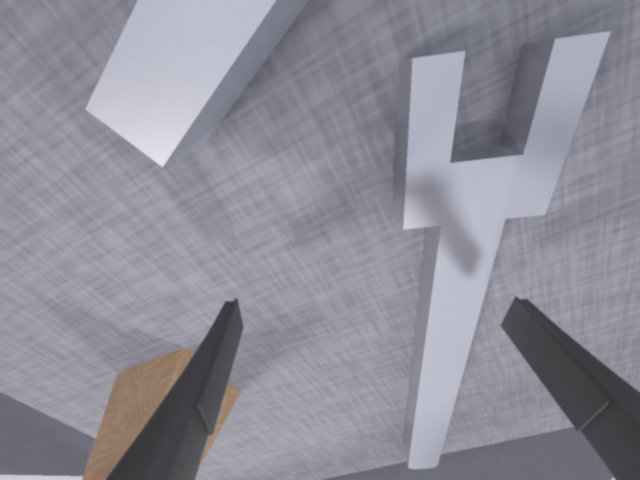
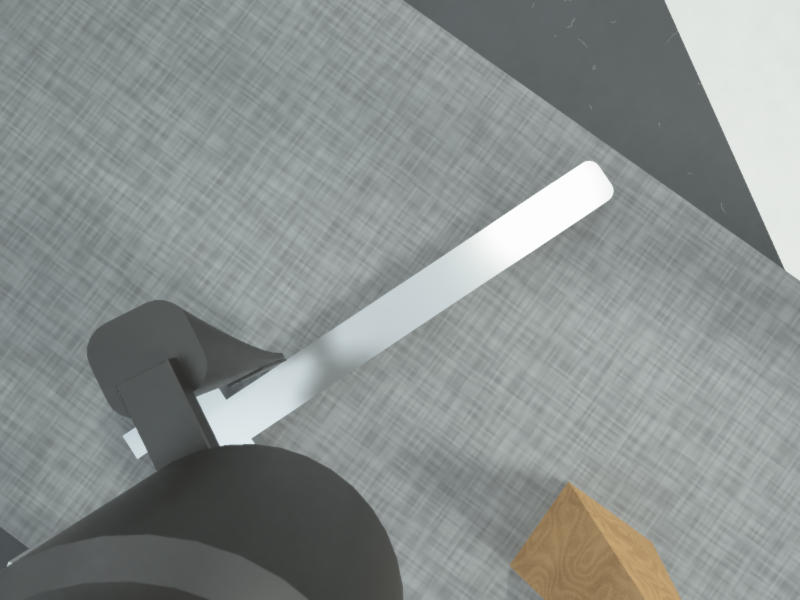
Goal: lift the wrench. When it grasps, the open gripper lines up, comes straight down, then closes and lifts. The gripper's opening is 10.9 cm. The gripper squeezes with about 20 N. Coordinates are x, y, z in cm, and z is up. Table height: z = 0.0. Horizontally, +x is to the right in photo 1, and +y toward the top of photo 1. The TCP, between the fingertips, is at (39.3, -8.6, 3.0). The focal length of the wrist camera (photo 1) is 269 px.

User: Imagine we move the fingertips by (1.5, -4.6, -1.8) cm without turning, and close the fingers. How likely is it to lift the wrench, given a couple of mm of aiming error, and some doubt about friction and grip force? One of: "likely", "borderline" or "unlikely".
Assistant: borderline

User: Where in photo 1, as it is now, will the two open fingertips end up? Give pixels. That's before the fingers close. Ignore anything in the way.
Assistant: (288, 347) and (484, 345)

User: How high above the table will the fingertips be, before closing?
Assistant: 1.2 cm
